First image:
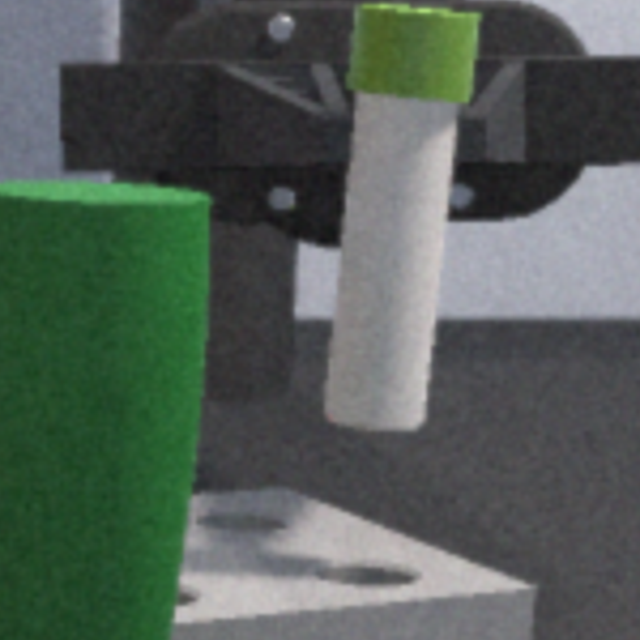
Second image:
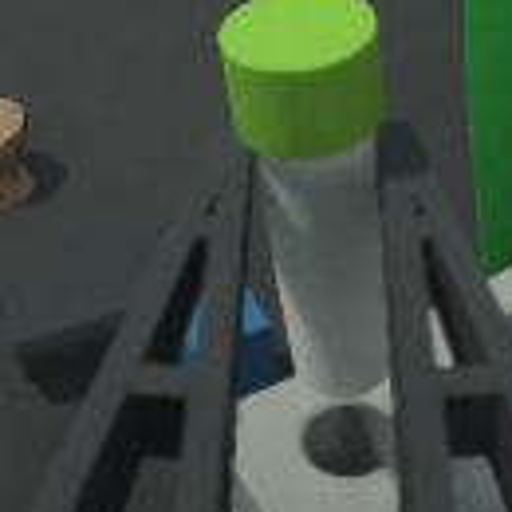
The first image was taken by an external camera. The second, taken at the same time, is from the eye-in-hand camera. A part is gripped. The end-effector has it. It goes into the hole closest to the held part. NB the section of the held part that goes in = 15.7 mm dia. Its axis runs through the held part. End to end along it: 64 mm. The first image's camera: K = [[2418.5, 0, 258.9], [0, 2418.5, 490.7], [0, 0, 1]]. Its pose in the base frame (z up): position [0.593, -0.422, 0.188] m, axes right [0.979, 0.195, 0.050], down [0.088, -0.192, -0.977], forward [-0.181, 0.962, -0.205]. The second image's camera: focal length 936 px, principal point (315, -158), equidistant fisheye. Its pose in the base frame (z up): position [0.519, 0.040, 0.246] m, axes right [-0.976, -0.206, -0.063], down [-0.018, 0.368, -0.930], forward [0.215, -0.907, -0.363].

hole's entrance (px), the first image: (364, 572)
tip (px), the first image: (373, 421)
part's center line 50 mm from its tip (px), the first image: (407, 102)
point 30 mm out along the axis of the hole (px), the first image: (376, 386)
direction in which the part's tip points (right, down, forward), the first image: [-0.10, 0.97, 0.23]
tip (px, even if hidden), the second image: (345, 363)
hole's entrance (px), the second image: (350, 436)
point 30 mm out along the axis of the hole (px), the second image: (343, 336)
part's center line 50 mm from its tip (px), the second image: (310, 120)
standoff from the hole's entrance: 24.2 mm
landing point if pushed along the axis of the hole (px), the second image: (351, 440)
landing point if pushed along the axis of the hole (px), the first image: (364, 570)
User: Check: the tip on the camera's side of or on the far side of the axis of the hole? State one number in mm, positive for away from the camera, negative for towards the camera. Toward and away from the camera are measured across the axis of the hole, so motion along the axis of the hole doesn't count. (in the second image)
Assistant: -1.0
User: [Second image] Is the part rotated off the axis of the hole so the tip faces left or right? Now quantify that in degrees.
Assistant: right, 3°
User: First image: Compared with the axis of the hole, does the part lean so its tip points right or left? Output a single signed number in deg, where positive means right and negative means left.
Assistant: -3
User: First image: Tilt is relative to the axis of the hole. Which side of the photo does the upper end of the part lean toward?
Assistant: The right.
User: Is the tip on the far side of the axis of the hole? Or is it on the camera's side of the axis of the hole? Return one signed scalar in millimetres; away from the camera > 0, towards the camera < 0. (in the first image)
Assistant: 1.0
